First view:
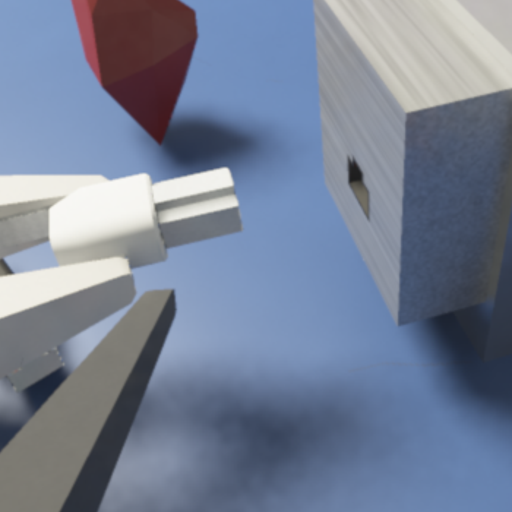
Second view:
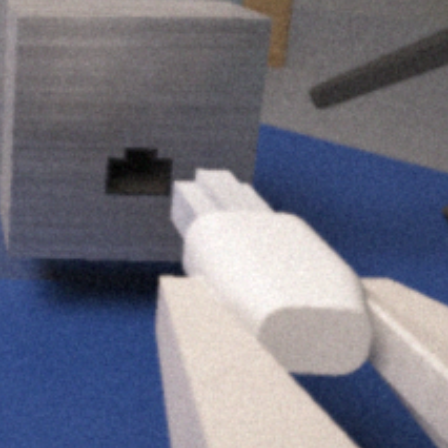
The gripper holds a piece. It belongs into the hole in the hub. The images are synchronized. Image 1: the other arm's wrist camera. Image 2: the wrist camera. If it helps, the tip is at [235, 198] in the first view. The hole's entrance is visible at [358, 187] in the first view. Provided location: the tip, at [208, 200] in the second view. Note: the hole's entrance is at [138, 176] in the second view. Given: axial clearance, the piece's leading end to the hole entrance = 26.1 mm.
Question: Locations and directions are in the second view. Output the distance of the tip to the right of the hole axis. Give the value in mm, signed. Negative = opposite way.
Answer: 3.3
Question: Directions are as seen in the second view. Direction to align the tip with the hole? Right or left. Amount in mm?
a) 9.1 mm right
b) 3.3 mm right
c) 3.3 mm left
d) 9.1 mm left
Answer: c
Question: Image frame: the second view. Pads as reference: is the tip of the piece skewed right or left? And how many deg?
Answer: Right, 4°
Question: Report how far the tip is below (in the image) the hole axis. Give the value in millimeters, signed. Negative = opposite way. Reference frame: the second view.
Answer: -7.7
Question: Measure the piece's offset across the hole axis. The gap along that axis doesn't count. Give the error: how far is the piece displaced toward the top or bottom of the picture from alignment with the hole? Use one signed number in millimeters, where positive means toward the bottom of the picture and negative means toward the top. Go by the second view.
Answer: -7.7 mm
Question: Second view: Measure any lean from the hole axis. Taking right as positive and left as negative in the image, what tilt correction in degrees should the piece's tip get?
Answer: -2°
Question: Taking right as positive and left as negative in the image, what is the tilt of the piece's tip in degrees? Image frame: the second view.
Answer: 2°
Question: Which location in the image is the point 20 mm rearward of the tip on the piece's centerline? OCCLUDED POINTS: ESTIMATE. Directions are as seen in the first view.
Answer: [132, 222]
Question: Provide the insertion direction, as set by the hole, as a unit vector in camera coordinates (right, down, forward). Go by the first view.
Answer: [0.96, -0.25, 0.16]
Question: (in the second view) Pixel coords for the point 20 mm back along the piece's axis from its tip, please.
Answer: [260, 270]
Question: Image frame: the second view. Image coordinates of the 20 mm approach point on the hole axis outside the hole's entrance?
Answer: [171, 224]
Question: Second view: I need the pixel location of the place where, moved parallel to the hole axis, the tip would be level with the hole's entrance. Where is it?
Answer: [157, 141]
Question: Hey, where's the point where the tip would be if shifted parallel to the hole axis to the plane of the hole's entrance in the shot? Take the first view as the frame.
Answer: [363, 167]
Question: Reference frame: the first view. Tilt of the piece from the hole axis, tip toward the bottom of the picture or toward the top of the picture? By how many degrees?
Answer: Down, 1°
